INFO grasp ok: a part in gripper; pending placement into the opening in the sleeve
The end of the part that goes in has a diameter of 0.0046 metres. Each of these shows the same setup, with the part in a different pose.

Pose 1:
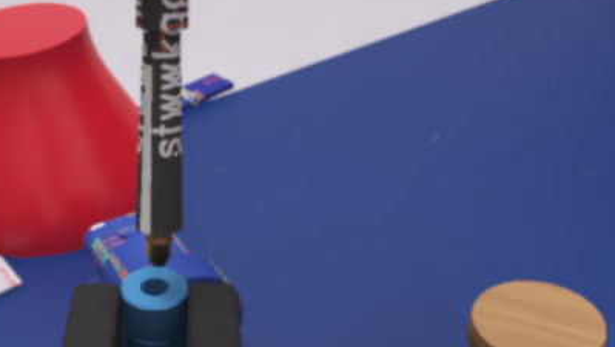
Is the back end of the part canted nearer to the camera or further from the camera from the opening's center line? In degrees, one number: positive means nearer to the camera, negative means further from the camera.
-12

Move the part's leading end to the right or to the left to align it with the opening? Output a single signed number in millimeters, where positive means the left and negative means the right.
0.8

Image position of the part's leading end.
[158, 264]

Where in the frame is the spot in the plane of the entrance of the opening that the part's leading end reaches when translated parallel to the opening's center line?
[159, 297]

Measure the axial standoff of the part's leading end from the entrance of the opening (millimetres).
7.6

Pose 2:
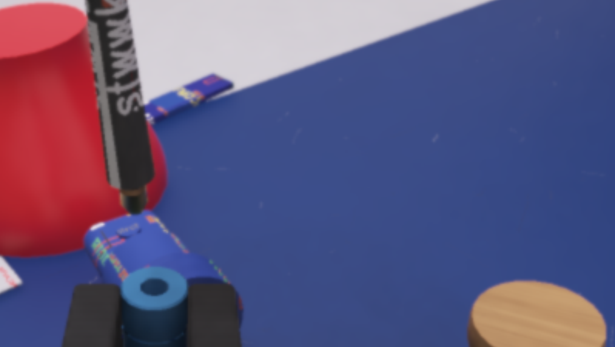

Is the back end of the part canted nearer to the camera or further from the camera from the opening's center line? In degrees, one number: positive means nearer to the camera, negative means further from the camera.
2

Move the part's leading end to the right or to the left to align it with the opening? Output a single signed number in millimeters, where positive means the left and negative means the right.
-2.9

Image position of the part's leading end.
[135, 210]

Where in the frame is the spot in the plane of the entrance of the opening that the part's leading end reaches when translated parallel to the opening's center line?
[138, 284]

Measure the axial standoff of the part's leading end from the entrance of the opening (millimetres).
16.2
